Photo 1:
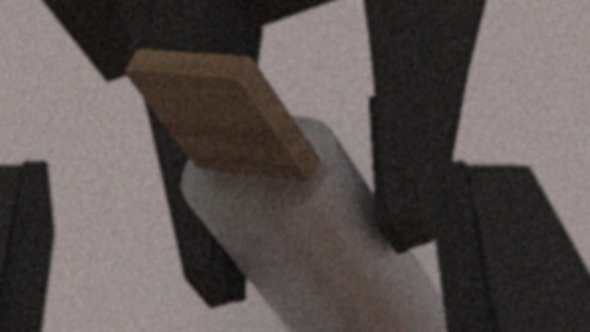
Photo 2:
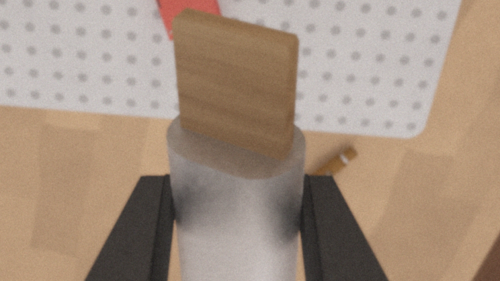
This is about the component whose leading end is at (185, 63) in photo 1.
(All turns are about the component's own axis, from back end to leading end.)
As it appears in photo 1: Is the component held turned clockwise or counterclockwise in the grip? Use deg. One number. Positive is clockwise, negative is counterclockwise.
28
